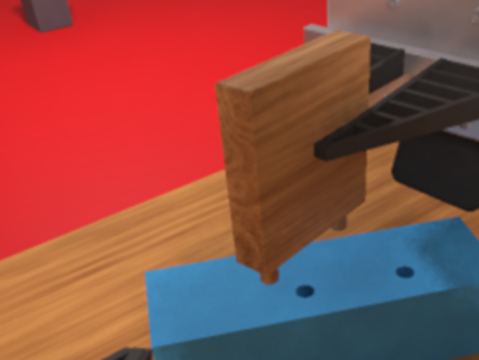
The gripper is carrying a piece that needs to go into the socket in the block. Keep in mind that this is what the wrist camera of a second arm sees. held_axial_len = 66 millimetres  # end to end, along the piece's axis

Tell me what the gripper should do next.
Roll the piece 37° clockwise, as seen from its back end. Move the piece 17.1 mm to the right and 3.5 mm further from the camera. Then guide it straight in.
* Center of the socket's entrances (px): (355, 281)
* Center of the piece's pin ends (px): (306, 252)
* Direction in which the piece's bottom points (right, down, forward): [0.04, 0.80, 0.60]
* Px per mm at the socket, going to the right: 2.8
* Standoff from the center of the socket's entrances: 15.8 mm
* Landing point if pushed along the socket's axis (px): (307, 288)
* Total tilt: 1°
